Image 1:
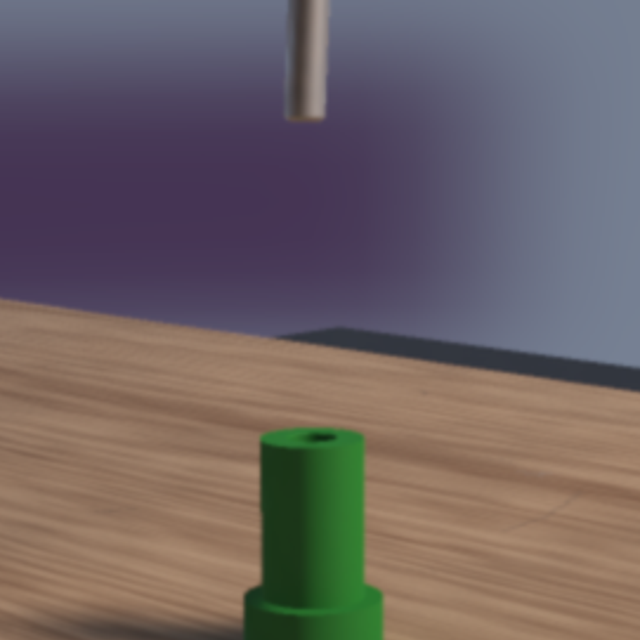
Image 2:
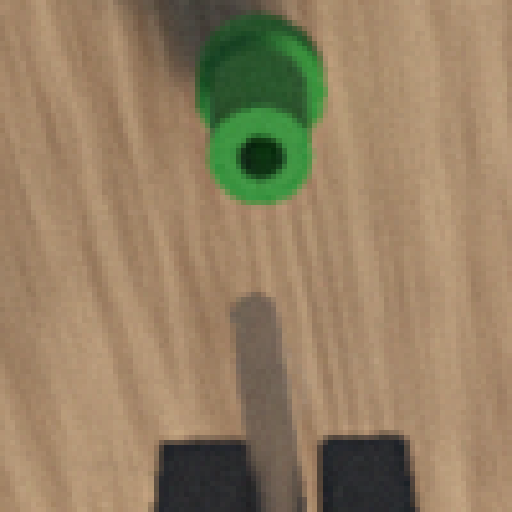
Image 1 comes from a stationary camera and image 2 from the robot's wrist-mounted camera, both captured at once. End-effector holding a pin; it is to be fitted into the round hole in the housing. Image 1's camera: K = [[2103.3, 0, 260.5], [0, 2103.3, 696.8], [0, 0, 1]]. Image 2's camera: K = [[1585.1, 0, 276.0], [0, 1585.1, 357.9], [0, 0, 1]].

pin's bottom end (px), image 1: (304, 121)
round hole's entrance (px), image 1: (312, 437)
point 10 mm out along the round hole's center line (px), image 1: (311, 341)
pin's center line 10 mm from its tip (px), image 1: (308, 16)
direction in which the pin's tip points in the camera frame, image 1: [-0.03, 0.96, 0.28]
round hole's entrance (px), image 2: (260, 157)
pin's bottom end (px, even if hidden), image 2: (254, 310)
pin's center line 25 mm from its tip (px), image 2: (275, 478)
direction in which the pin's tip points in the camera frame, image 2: [-0.07, -0.52, 0.85]
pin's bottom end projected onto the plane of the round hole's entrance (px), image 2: (254, 157)
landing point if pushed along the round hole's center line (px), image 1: (306, 438)
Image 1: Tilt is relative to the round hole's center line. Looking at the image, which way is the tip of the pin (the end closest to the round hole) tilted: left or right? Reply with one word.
left
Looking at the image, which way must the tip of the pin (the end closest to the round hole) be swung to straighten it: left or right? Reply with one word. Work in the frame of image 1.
right
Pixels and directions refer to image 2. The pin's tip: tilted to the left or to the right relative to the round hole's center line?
left
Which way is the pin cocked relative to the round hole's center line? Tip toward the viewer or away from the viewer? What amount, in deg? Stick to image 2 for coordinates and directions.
0°
